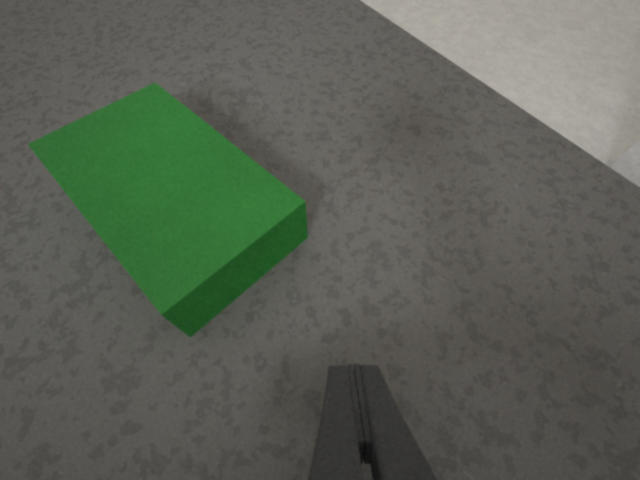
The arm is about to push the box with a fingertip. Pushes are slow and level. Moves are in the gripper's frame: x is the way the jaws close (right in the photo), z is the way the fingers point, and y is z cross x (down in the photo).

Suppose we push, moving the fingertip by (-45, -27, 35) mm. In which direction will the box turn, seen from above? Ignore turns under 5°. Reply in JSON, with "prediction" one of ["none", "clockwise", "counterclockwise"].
{"prediction": "none"}

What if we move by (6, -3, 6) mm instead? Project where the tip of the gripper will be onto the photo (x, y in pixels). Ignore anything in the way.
(371, 352)
